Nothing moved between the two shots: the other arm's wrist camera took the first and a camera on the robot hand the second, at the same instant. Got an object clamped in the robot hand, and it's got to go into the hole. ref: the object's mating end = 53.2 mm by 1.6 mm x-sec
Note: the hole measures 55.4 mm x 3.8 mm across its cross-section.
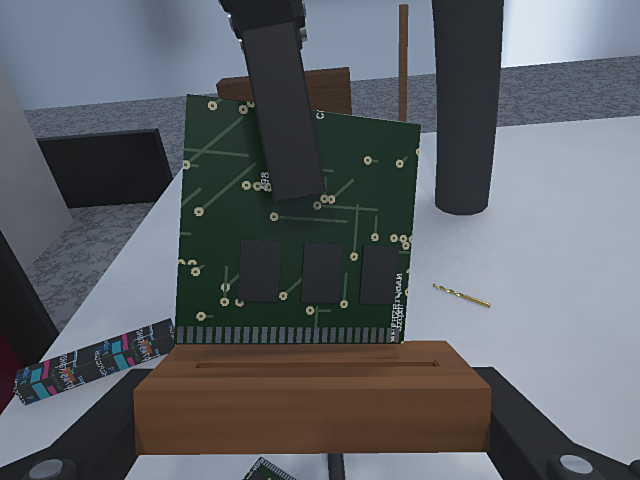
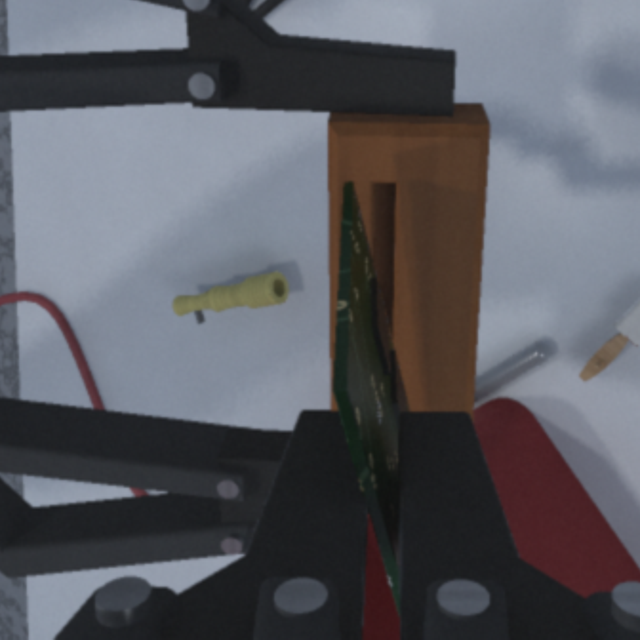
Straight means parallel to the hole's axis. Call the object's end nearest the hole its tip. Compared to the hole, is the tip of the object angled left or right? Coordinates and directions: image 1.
Left.
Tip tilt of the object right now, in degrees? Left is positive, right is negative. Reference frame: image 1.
+4°
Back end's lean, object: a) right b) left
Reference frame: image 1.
a
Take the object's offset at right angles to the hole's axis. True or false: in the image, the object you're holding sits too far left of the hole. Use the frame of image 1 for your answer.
True
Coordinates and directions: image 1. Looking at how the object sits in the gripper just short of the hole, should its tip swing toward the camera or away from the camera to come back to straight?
Its tip should swing 2° away from the camera.
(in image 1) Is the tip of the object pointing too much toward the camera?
Yes
